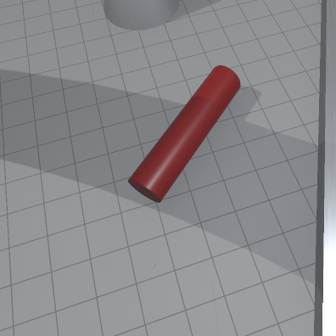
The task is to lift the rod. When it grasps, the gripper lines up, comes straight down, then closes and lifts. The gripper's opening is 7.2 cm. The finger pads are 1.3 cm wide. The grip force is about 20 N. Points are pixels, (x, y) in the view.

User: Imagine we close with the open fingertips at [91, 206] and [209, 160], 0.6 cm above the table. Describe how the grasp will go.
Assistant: It slips out as the fingers close.
